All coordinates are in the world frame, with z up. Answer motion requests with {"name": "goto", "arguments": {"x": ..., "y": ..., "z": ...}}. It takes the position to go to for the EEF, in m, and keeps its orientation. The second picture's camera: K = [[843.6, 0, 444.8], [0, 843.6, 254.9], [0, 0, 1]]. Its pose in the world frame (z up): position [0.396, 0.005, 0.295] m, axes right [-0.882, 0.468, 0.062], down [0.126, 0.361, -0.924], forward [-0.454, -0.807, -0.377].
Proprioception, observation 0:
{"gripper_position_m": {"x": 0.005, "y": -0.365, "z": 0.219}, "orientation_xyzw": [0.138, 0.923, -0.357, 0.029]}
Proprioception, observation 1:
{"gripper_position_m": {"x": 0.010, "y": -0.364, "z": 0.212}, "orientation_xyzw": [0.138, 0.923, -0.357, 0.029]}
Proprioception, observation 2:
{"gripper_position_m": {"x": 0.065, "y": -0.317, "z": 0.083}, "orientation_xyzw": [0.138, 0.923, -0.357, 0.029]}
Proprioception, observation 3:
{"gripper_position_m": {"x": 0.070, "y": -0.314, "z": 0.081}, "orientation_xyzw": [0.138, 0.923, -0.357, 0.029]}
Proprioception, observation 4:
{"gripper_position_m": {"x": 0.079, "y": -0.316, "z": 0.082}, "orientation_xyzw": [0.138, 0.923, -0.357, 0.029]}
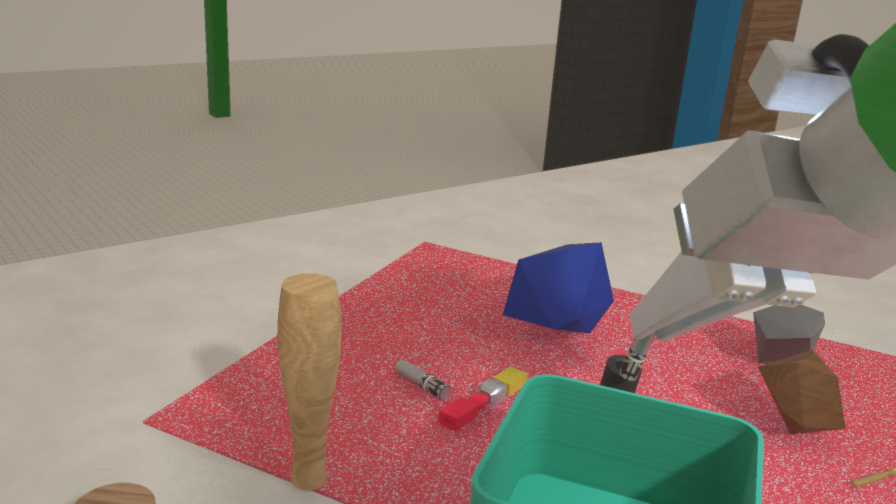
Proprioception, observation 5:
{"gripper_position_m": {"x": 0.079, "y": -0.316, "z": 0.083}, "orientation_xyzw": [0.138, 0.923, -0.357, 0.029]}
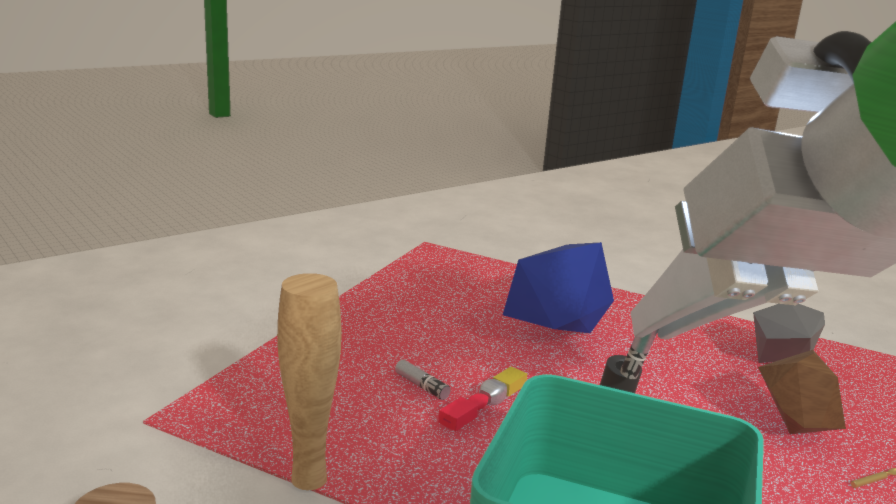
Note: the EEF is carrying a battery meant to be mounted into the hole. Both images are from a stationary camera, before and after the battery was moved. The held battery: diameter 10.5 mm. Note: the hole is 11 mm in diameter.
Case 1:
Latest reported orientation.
[0.138, 0.923, -0.357, 0.029]
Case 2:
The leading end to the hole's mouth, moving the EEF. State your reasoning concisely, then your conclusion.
Now at {"x": 0.079, "y": -0.316, "z": 0.083}
Move by {"x": -0.010, "y": -0.015, "z": -0.005}
x: 0.079 - 0.010 = 0.069
y: -0.316 - 0.015 = -0.331
z: 0.083 - 0.005 = 0.078
=> {"name": "goto", "arguments": {"x": 0.069, "y": -0.331, "z": 0.078}}
